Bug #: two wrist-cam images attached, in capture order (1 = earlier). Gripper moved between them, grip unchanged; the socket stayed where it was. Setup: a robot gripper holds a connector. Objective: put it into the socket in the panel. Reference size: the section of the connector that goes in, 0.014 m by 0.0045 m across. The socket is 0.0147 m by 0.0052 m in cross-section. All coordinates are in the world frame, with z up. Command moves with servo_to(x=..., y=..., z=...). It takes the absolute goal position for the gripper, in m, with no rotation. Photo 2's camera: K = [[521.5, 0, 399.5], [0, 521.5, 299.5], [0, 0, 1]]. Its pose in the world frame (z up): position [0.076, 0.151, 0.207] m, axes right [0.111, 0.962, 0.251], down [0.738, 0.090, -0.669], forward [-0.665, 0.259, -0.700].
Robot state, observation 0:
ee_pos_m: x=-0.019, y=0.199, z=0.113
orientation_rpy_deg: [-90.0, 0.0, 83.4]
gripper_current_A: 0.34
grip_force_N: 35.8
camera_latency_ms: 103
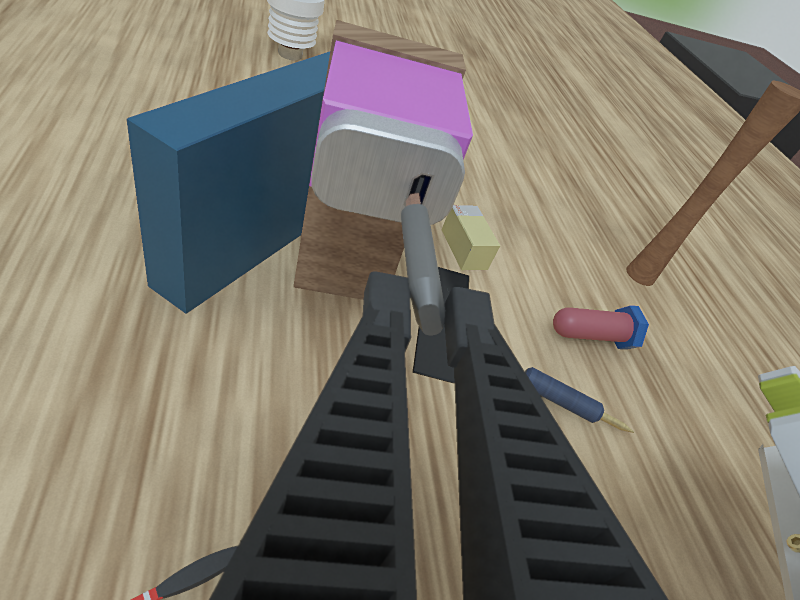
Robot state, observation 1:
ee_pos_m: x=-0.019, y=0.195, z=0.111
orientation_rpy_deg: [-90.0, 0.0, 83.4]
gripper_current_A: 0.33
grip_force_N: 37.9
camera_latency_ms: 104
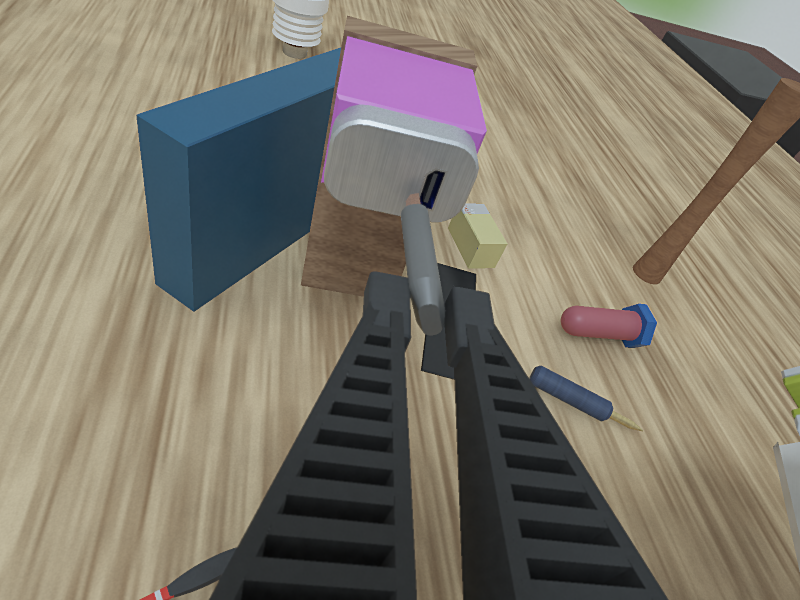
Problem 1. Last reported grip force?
37.9 N
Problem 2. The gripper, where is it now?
x=-0.019, y=0.195, z=0.111
